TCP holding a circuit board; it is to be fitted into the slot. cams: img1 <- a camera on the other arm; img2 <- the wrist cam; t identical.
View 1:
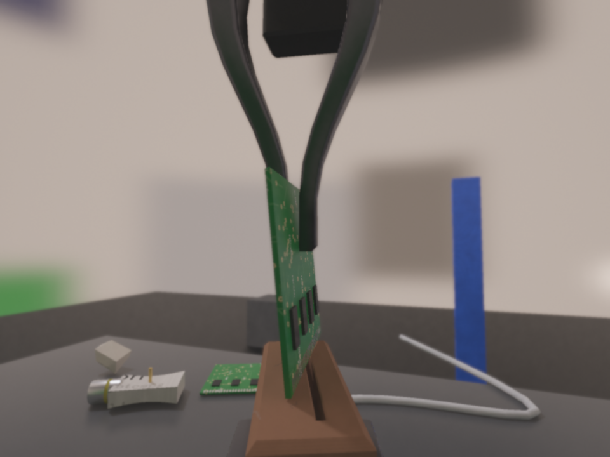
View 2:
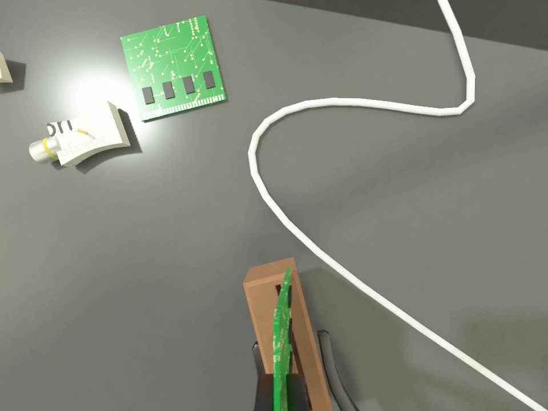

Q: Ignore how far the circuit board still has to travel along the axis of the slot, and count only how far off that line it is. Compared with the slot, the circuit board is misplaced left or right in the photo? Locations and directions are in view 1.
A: Left
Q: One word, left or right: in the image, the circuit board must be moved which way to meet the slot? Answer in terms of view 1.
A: right
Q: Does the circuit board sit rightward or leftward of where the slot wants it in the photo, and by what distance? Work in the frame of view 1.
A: Leftward, 0.9 mm
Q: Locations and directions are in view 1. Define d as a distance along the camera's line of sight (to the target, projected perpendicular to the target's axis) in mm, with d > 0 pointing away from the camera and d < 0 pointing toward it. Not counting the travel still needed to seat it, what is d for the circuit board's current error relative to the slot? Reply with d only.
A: 8.2
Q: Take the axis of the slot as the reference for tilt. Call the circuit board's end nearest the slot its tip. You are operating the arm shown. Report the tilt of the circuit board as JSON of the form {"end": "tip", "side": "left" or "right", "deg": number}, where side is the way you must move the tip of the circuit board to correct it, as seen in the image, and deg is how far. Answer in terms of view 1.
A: {"end": "tip", "side": "left", "deg": 5}
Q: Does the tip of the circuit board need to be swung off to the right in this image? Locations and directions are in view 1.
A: No.
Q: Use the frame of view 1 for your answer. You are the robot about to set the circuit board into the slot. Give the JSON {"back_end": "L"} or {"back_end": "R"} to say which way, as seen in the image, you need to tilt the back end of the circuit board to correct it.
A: {"back_end": "R"}
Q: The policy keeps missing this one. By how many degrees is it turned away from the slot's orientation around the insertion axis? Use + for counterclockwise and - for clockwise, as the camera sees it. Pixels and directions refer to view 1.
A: -14°
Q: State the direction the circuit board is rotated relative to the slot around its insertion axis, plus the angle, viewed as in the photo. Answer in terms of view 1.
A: clockwise, 14°
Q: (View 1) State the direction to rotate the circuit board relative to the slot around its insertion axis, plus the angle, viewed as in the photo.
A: counterclockwise, 14°
